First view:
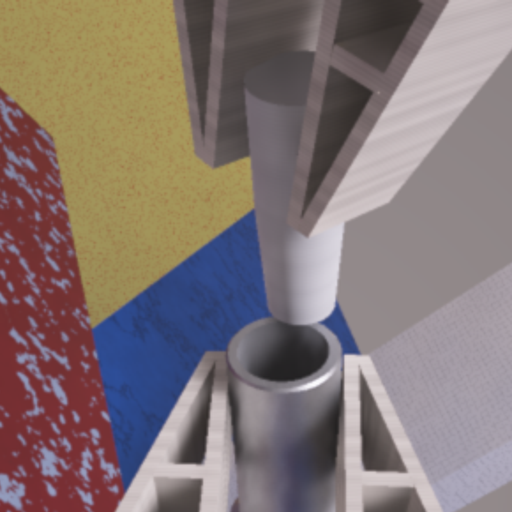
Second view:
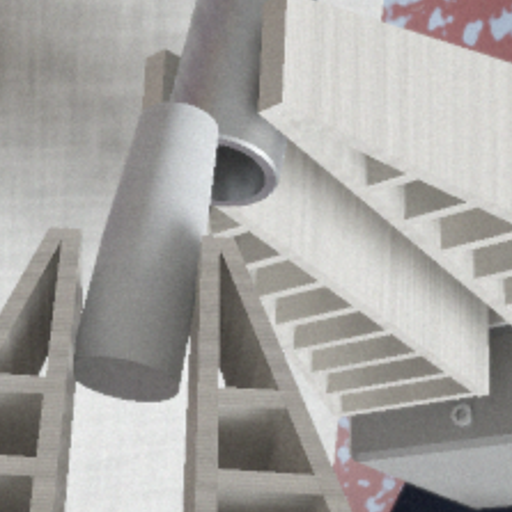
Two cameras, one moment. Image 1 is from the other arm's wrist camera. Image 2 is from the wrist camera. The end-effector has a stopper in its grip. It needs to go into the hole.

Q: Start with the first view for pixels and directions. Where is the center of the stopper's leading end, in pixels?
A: [301, 302]
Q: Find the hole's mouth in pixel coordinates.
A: [283, 350]
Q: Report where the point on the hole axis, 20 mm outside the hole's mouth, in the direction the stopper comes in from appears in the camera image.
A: [280, 235]
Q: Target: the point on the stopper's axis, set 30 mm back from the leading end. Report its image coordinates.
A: [299, 124]
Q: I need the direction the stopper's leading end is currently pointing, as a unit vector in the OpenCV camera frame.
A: [0.07, 0.63, 0.78]
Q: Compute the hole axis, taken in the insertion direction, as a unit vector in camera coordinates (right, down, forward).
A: [0.07, 0.66, 0.75]
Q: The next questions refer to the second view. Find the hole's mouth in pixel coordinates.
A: [215, 173]
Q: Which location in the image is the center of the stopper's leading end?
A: [178, 126]
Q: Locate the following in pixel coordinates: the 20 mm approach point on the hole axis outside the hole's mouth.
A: [185, 299]
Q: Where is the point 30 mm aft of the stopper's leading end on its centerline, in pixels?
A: [133, 333]
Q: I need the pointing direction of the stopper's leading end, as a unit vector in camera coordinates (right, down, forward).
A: [0.21, -0.93, 0.30]
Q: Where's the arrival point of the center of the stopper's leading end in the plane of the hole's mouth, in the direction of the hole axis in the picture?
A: [179, 124]
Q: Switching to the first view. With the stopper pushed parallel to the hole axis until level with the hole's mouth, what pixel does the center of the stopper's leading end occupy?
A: [301, 304]
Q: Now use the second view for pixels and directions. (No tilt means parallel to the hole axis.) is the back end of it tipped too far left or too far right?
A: right
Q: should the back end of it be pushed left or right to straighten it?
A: left
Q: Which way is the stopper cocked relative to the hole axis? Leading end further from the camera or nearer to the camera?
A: Nearer
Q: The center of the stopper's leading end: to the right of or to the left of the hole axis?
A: Left
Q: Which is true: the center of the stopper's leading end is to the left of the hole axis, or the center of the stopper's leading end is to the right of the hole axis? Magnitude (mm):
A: Left, 6.4 mm
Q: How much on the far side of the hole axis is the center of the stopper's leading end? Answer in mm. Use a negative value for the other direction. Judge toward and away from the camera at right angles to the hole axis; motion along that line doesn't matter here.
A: -9.3
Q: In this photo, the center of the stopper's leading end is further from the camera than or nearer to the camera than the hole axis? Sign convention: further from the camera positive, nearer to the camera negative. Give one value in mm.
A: -9.3
